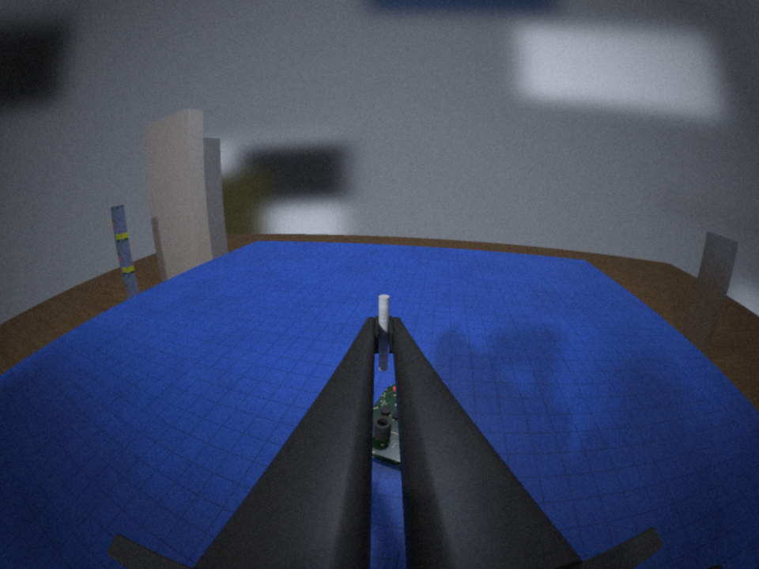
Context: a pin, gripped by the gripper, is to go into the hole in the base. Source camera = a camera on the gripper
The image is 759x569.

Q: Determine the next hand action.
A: Move the pin 2 mm toward the camera. Then slide it straight in.
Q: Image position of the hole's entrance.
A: x=382, y=422
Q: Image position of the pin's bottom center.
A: x=383, y=368
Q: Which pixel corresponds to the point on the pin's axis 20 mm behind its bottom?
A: x=383, y=331
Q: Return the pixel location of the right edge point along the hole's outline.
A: x=388, y=422
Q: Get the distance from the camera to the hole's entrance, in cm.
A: 16.6 cm
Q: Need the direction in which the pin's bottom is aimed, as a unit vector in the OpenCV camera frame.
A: [0.00, 0.94, 0.35]
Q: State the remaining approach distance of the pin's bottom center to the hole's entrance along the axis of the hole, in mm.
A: 35 mm
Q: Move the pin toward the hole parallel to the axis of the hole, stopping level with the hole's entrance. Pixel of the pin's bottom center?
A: x=382, y=419
